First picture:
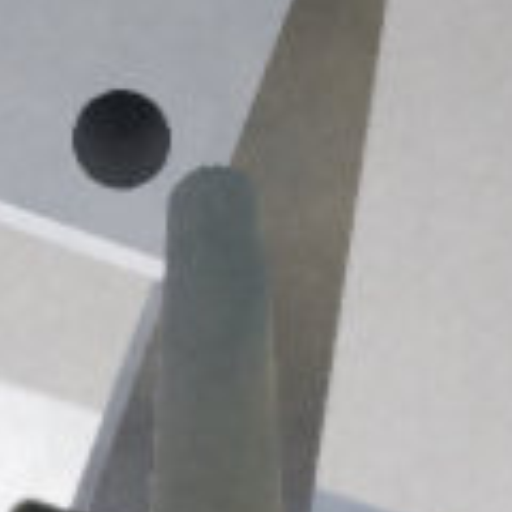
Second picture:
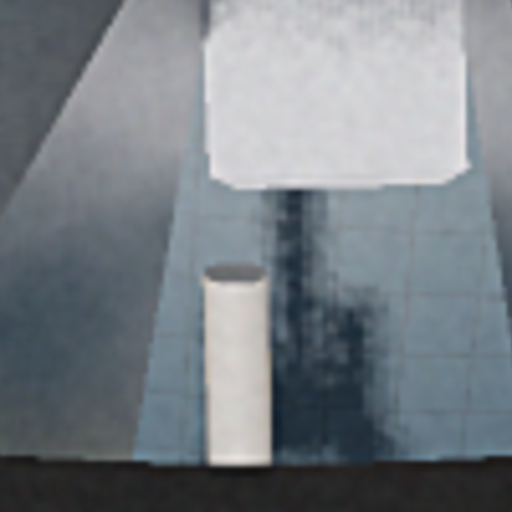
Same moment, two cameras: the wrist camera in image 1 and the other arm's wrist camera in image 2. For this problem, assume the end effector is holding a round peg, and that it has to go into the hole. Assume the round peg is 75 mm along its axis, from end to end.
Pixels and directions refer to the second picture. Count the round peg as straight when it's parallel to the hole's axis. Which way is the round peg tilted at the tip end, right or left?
Right
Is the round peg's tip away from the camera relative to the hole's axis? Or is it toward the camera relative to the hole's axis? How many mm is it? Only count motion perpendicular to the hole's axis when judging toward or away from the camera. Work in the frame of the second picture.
Away, 1 mm
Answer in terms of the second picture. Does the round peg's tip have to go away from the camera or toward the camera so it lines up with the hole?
Toward
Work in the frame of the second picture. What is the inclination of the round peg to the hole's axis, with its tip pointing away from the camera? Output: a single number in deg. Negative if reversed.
2
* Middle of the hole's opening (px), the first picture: (121, 140)
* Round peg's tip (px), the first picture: (215, 214)
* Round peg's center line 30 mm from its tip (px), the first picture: (216, 442)
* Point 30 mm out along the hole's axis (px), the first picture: (91, 303)
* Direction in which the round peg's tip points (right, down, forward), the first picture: [0.03, -0.57, 0.82]
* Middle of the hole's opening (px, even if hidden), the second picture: (300, 163)
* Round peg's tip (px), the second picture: (235, 273)
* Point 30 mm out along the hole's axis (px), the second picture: (314, 463)
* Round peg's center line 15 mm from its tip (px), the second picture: (239, 422)
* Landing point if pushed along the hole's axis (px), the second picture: (230, 161)
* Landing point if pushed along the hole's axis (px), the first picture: (217, 162)
